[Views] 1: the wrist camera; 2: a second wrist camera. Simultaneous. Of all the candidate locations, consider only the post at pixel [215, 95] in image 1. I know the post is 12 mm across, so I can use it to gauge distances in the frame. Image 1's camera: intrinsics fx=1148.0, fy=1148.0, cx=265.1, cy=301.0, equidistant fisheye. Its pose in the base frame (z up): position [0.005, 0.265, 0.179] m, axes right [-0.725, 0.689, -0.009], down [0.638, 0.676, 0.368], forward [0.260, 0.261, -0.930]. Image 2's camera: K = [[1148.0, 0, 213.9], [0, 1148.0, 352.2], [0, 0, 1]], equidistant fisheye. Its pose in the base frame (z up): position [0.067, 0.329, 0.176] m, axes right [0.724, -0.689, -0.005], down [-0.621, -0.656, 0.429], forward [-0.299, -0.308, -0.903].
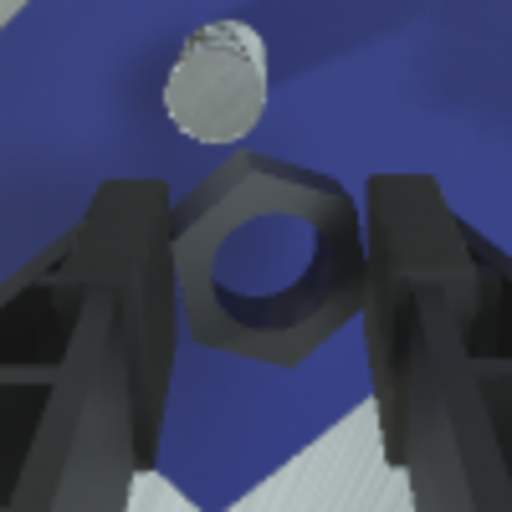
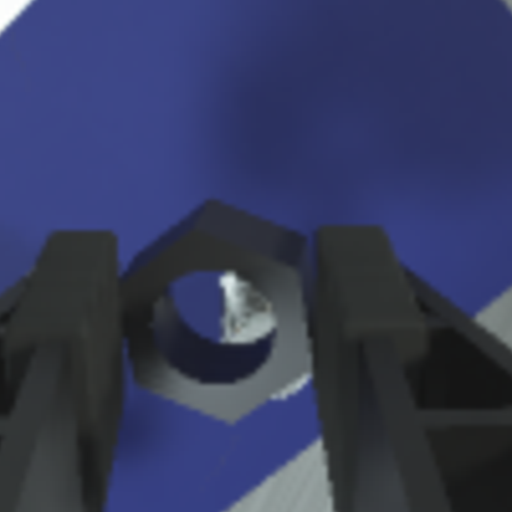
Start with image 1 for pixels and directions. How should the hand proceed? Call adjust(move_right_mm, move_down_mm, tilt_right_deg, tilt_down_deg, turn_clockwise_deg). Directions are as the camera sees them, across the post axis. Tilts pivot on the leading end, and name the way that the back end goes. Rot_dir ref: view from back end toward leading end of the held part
adjust(-5.2, -14.1, -9, 0, 0)

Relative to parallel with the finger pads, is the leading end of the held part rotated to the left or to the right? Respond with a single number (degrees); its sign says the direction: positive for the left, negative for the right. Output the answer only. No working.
9
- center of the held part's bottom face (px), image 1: (258, 242)
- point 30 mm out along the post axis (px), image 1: (198, 159)
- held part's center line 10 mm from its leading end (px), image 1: (273, 272)
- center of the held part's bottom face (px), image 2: (228, 291)
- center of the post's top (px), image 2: (269, 359)
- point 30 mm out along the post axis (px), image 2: (280, 486)
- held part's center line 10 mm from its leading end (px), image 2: (213, 328)
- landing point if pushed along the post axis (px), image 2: (228, 253)
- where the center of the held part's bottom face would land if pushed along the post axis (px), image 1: (260, 210)
